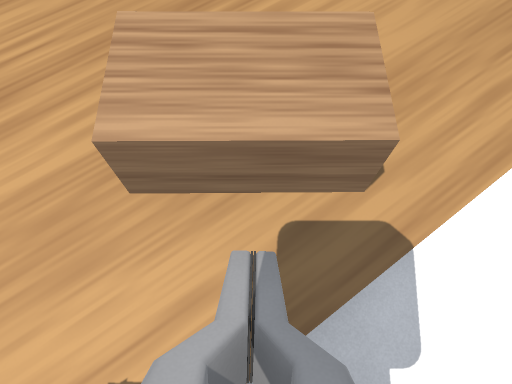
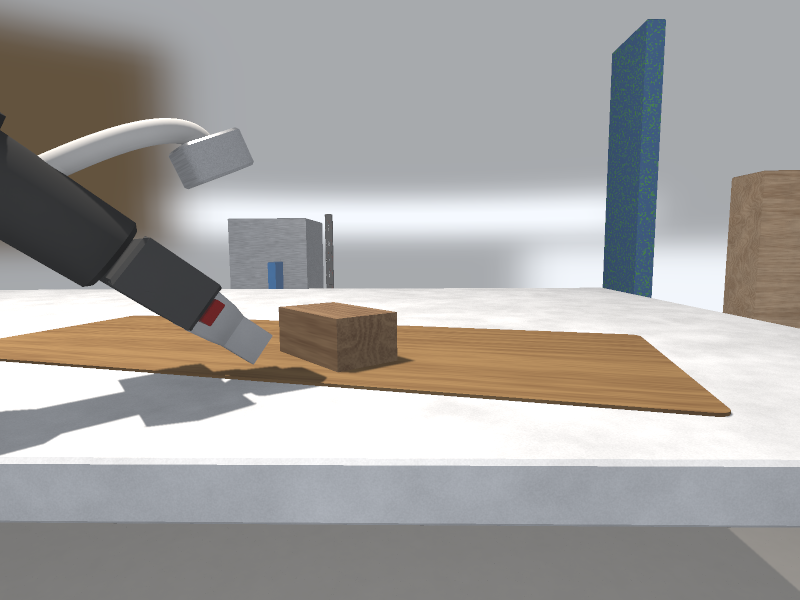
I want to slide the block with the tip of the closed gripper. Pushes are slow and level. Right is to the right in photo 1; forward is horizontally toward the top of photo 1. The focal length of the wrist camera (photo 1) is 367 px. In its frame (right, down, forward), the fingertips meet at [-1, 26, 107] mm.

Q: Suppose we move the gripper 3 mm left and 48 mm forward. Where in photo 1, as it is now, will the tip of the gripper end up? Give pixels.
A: [243, 141]

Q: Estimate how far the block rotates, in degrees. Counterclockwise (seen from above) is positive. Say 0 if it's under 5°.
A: 0

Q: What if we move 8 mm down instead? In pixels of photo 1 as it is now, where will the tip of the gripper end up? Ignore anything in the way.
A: [252, 287]
